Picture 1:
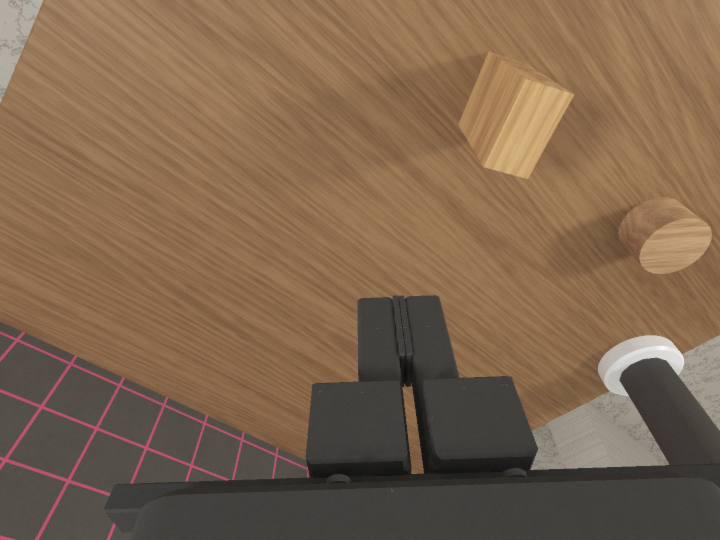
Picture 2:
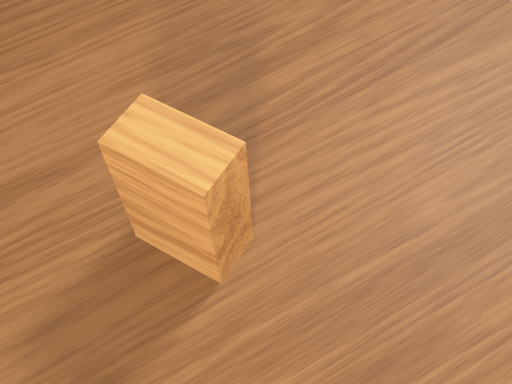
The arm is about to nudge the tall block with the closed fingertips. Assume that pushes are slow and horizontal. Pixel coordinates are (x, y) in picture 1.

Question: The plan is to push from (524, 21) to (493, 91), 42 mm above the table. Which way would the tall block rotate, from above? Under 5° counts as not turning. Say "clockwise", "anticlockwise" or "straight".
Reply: anticlockwise
